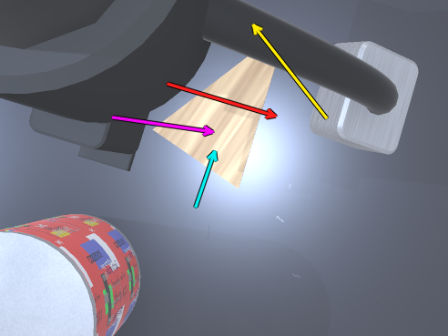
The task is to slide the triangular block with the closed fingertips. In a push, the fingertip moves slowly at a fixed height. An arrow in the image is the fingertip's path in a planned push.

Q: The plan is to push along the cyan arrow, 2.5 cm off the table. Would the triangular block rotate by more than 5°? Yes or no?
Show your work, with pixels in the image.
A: The push goes from [195, 206] to [214, 152].
In the image, it goes mostly up.
The center of mass is at [227, 117].
The push's line passes through the center of mass.
Pushing up, through the center of mass, slides it with almost no turn.
Answer: No
